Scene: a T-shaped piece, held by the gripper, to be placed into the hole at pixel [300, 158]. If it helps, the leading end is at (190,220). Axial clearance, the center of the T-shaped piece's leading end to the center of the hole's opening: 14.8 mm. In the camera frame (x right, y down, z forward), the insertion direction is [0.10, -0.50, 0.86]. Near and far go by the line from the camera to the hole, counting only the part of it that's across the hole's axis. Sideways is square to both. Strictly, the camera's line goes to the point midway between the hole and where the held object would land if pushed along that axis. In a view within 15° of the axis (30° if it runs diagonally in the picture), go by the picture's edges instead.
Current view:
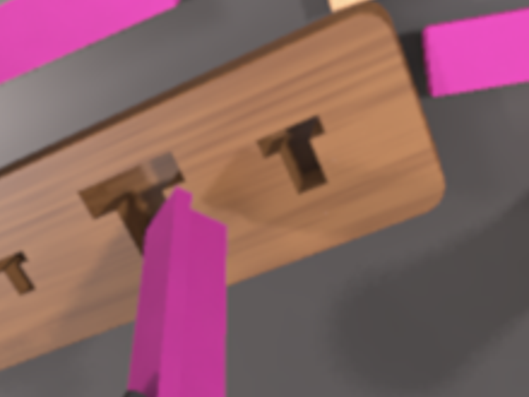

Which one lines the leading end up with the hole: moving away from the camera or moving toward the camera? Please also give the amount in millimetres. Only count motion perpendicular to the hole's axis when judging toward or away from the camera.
Toward, 24.5 mm

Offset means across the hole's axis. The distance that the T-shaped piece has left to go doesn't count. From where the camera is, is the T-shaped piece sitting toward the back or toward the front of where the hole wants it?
back

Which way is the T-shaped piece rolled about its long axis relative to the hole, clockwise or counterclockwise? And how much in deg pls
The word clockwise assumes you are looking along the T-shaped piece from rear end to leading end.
Counterclockwise, 32 degrees

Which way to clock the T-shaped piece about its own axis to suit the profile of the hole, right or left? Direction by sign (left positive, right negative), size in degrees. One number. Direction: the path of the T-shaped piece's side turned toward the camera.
-32

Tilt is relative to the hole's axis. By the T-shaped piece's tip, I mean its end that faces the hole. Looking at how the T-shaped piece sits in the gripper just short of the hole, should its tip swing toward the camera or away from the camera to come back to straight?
Its tip should swing 14° away from the camera.

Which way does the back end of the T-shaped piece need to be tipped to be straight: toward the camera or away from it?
The back end needs to be tipped toward the camera.

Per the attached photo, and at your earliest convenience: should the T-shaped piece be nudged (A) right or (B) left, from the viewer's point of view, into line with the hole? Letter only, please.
A

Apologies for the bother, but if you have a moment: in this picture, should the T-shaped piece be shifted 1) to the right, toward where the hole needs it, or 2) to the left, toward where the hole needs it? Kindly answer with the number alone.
1

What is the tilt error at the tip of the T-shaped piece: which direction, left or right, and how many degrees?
Left, 15°

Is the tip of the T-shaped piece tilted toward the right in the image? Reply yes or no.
no
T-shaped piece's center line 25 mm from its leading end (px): (186,283)
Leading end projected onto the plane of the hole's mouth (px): (201,201)
